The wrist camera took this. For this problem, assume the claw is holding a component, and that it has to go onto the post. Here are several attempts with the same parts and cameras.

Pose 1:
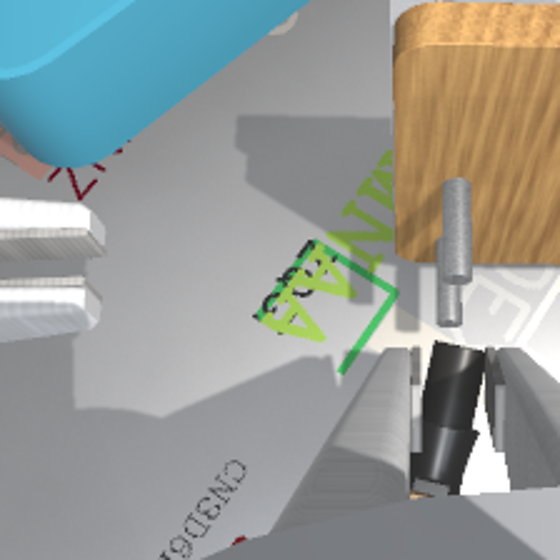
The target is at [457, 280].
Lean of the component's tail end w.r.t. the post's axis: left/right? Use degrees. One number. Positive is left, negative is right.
13

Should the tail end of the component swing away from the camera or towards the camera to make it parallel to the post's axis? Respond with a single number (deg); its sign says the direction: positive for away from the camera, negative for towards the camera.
-16

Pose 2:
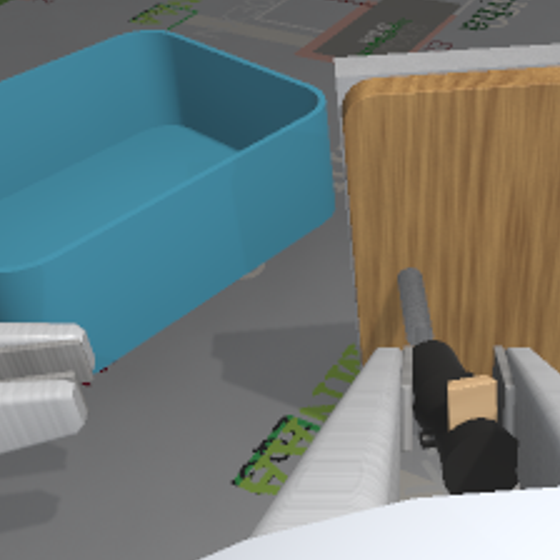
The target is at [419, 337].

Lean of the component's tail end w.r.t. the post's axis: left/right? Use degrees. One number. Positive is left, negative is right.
-9

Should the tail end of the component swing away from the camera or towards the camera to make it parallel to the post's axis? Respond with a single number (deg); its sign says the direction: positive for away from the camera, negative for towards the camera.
14

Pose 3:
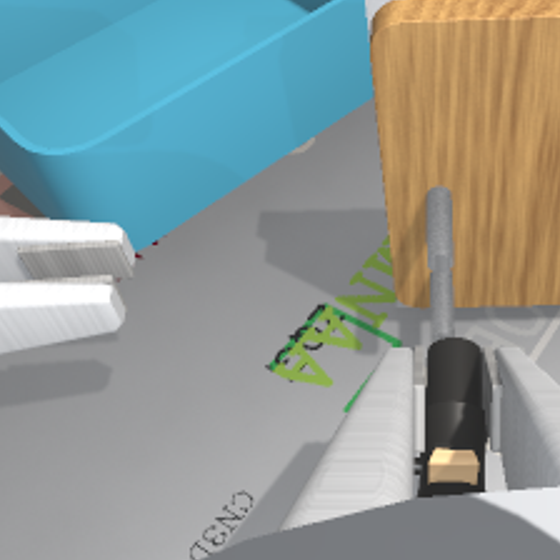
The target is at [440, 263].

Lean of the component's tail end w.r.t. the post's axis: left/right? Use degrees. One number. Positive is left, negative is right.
2

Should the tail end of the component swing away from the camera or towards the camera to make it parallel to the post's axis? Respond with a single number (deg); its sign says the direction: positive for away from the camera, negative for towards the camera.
0

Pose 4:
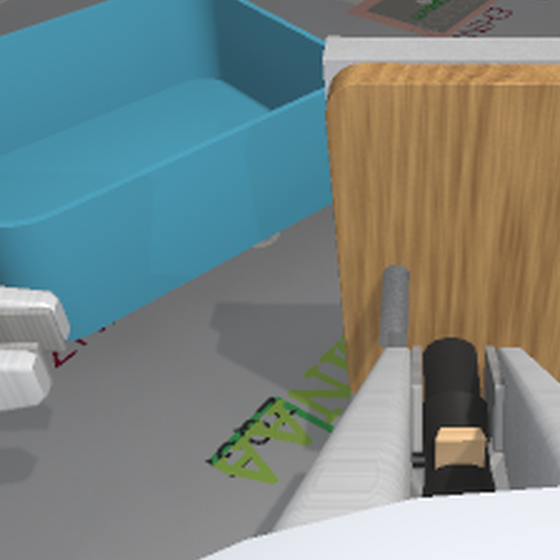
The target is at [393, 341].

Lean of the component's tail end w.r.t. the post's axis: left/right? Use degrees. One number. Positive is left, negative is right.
-2

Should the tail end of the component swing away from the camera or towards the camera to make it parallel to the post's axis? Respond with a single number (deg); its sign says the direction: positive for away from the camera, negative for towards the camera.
0

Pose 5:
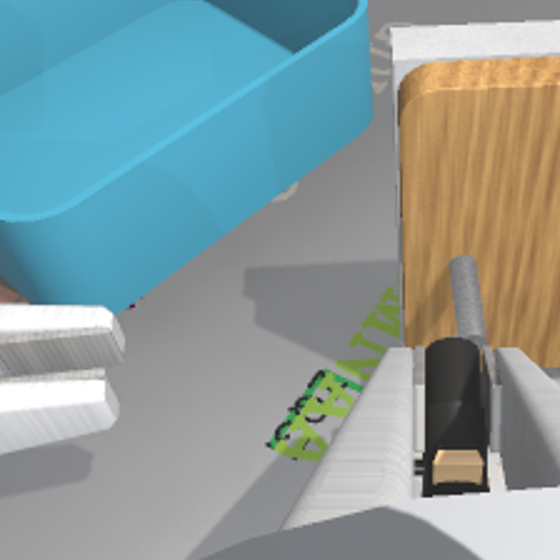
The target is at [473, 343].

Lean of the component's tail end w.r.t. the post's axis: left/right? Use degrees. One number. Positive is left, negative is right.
4

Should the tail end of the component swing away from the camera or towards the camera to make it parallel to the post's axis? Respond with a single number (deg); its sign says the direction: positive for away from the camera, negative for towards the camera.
0

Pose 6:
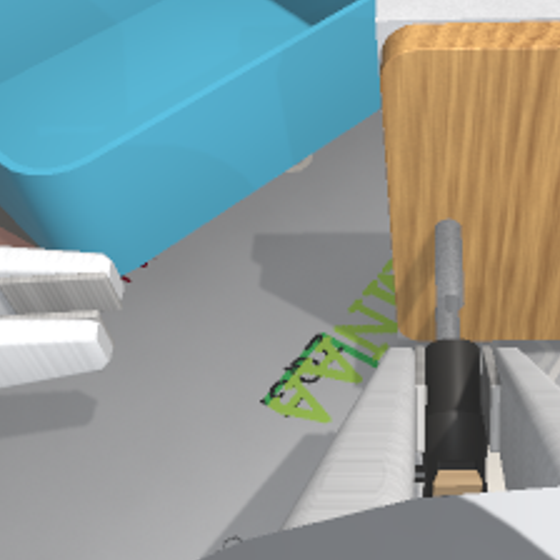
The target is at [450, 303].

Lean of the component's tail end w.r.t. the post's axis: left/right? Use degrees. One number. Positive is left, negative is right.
0

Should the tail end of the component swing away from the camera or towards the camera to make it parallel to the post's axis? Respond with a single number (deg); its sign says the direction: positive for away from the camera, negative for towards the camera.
-10

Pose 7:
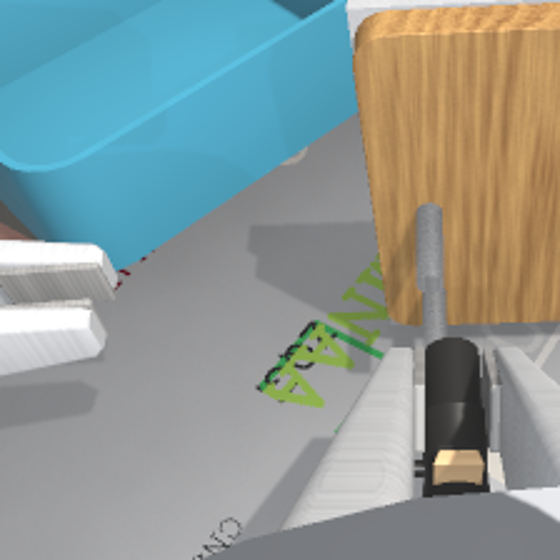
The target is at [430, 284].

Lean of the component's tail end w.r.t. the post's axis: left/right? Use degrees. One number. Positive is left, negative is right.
0

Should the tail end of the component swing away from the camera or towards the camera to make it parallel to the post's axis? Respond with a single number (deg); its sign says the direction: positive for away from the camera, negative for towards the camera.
0

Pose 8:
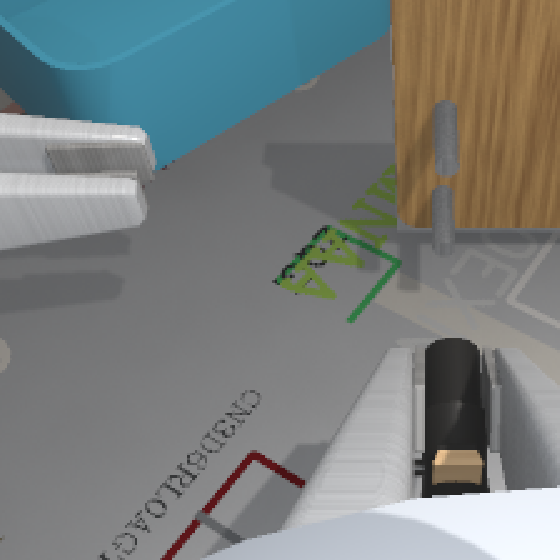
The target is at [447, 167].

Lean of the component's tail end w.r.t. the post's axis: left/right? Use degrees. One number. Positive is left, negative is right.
0

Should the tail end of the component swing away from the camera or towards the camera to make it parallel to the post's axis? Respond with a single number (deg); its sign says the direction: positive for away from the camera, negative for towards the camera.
0
